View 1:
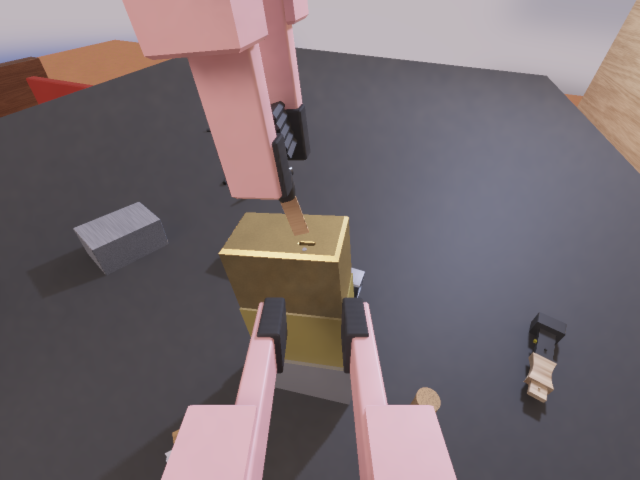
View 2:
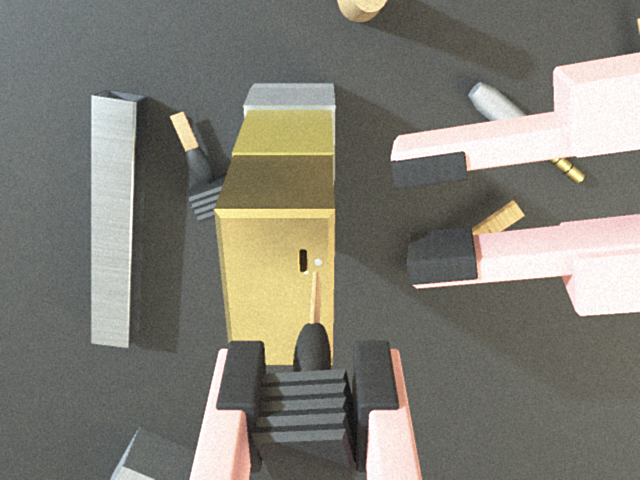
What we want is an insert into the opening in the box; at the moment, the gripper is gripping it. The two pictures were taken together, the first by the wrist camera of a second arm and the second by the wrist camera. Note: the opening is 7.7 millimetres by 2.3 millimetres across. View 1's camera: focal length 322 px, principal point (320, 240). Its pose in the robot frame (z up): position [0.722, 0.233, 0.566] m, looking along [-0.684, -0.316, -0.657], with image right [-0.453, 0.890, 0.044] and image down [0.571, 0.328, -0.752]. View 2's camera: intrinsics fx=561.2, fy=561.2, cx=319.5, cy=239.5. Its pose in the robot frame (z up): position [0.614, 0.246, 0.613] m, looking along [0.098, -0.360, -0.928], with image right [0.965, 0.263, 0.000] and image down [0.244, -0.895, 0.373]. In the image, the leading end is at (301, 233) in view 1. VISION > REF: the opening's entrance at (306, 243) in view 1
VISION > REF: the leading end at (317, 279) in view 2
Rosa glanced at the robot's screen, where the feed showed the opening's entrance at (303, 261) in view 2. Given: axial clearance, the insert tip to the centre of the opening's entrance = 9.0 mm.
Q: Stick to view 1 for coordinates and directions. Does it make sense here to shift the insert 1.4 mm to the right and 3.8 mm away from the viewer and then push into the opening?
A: Not yet. Swing the insert's rear end 11° to the right and 7° toward the viewer, pivoting on its leading end. Turn it 9° clockwise, as seen from its rear end. Then make that move, and push it straight in.
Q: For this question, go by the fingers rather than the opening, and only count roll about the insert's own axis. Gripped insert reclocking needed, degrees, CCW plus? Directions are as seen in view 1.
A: -10°
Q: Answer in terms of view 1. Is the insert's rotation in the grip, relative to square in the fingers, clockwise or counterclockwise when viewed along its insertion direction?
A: Counterclockwise
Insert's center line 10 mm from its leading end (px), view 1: (293, 213)
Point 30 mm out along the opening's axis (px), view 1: (297, 185)
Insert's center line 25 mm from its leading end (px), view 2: (312, 357)
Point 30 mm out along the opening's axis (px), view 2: (299, 330)
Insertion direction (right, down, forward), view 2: [0.00, -0.50, 0.86]
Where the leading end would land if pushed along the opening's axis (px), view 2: (317, 261)
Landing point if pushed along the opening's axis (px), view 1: (304, 249)
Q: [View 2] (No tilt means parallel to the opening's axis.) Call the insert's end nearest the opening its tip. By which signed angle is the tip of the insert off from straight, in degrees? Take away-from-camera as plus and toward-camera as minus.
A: -12°
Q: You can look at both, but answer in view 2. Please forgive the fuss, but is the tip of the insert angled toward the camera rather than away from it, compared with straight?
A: Yes
